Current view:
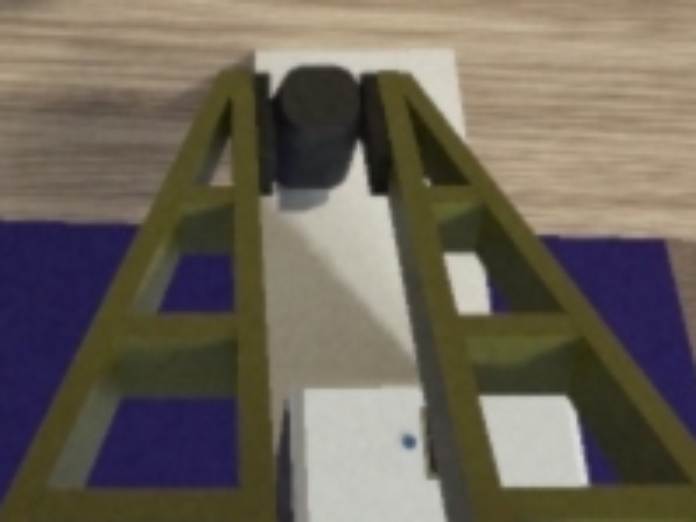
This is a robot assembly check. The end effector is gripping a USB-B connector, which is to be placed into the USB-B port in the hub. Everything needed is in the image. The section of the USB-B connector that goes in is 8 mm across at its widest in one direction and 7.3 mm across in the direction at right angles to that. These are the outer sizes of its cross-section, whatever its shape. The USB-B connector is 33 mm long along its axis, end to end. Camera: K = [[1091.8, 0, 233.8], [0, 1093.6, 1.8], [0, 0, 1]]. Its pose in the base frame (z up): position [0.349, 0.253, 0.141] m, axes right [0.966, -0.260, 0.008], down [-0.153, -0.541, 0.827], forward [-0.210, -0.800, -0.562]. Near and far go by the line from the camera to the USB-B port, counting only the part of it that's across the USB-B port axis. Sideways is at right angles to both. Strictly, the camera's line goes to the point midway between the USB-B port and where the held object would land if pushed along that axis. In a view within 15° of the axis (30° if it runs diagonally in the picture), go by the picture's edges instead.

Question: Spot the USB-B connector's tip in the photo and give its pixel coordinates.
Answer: (301, 185)
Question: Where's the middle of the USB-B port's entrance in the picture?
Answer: (455, 442)
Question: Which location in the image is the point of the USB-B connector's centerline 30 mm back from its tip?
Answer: (318, 104)
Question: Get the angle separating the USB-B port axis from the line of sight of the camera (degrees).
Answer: 16 degrees
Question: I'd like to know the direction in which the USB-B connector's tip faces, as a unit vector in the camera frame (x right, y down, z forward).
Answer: [-0.02, 0.49, 0.87]
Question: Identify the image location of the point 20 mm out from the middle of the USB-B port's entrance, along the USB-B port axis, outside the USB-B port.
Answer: (480, 407)
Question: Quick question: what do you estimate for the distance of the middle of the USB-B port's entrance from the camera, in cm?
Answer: 17.7 cm
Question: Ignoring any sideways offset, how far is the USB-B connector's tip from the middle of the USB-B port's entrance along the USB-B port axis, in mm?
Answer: 20 mm
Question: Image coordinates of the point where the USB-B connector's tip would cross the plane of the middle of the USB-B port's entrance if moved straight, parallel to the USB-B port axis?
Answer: (295, 237)
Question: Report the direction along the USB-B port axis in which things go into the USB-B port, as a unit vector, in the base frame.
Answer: [-0.26, -0.97, 0.00]
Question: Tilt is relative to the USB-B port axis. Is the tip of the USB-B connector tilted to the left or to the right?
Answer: The tip is tilted to the left.
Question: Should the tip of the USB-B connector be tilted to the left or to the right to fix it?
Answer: The tip should be tilted to the right.
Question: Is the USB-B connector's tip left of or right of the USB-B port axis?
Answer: left
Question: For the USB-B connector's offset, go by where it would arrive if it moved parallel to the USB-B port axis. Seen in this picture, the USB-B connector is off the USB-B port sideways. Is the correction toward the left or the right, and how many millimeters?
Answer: Toward the right, 33 mm
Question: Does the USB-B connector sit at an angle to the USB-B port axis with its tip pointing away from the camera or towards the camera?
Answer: away
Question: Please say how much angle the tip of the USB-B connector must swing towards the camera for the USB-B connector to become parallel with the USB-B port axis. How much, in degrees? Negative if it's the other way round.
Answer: 4
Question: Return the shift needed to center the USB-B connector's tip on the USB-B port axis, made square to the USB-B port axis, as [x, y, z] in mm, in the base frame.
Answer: [21.6, -5.8, 32.1]
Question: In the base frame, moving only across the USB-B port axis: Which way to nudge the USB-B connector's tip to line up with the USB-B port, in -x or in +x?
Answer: +x
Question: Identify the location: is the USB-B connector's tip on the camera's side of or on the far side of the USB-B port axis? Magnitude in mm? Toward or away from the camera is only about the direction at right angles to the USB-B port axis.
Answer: far side, 21 mm
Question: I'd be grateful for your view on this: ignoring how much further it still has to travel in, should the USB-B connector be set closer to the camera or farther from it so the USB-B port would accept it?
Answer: closer
